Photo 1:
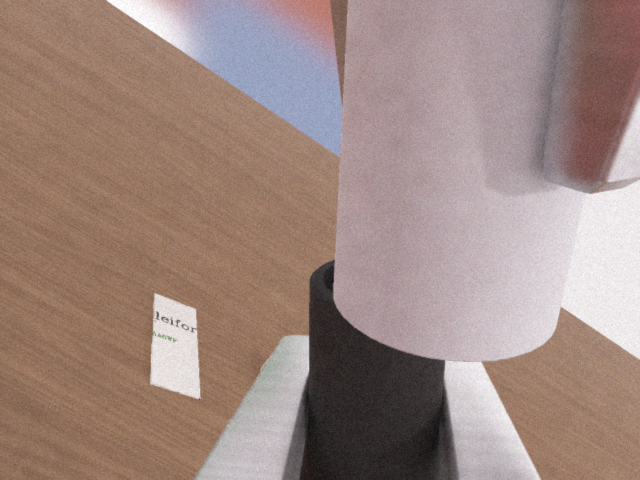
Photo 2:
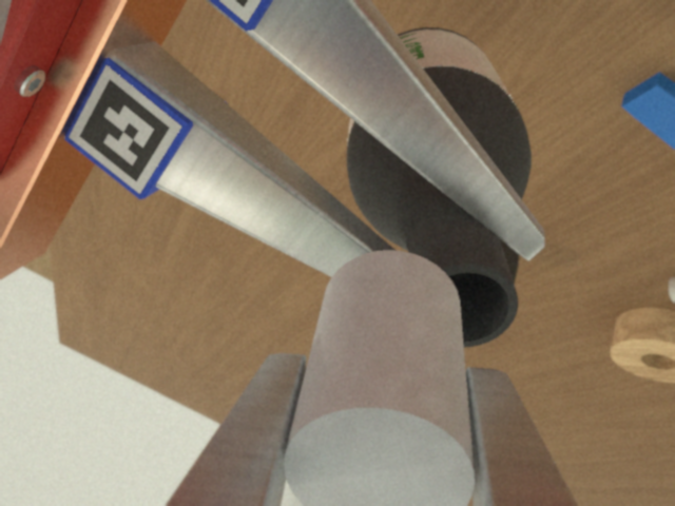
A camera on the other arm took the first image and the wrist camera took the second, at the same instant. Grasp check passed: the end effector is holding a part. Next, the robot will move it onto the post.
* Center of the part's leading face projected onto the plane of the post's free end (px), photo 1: (438, 323)
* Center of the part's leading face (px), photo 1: (440, 301)
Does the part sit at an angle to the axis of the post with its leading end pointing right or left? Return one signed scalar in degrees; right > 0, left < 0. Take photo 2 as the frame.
+3
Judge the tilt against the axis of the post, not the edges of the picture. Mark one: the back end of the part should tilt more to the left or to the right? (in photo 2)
right
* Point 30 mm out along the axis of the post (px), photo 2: (497, 474)
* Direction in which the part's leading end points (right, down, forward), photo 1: [-0.03, 0.92, 0.39]
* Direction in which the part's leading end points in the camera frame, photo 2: [0.13, -0.51, 0.85]
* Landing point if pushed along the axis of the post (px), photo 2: (390, 298)
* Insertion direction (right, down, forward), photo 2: [0.07, -0.52, 0.85]
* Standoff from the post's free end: 2.3 mm
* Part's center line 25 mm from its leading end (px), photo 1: (480, 5)
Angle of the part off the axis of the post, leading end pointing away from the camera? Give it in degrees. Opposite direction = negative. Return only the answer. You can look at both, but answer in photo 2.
+1
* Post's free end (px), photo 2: (465, 308)
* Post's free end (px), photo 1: (380, 278)
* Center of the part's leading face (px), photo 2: (390, 307)
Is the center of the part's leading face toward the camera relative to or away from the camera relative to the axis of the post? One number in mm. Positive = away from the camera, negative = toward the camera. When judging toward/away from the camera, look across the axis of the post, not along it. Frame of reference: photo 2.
-3.1
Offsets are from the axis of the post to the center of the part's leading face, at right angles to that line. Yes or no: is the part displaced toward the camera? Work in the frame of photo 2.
Yes
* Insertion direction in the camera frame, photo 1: [-0.01, 0.94, 0.34]
